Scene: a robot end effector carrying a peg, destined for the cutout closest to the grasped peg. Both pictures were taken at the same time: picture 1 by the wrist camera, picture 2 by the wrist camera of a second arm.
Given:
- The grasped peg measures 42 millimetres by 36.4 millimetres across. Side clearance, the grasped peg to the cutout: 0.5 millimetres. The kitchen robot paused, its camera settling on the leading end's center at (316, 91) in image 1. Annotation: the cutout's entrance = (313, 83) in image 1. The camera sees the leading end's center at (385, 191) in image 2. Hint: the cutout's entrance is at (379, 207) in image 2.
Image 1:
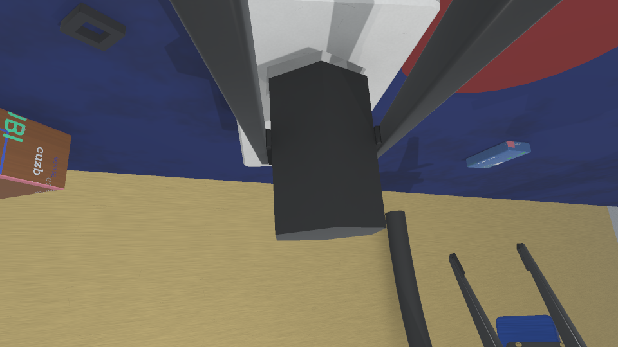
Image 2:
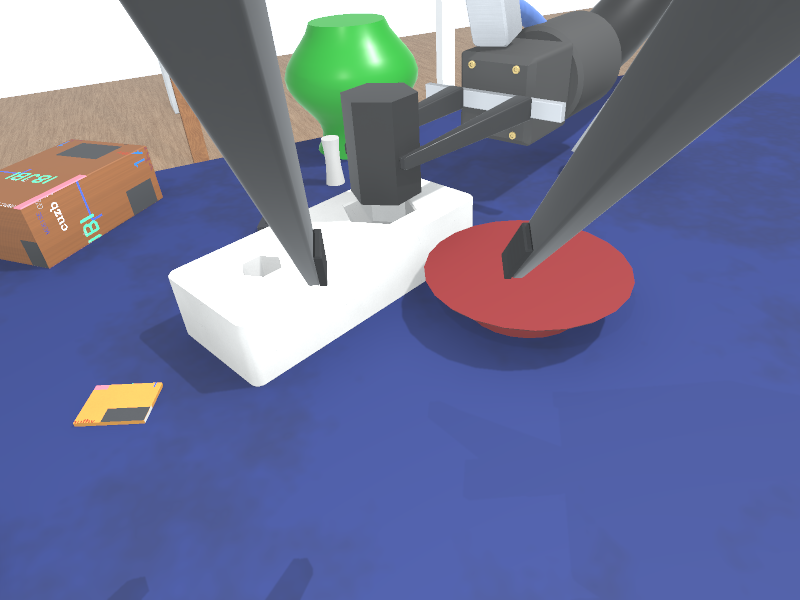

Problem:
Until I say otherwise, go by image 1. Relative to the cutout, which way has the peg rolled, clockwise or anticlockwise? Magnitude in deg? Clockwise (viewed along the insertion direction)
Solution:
4° anticlockwise
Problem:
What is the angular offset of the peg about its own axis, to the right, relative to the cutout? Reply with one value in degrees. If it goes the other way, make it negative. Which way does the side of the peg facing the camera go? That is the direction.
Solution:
-4
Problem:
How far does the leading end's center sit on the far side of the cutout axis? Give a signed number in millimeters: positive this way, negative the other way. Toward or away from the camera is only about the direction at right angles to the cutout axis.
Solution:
-6.6
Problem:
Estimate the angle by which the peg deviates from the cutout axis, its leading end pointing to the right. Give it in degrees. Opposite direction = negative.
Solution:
0
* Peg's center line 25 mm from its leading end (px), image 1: (320, 150)
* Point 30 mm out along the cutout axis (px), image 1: (318, 150)
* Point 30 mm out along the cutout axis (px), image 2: (374, 158)
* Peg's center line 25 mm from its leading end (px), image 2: (382, 150)
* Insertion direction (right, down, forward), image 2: [0.06, 0.82, 0.58]
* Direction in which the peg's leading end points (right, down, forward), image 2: [0.05, 0.81, 0.58]
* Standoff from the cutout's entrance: 7.6 mm
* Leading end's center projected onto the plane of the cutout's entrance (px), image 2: (386, 203)
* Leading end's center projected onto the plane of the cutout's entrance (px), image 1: (314, 74)
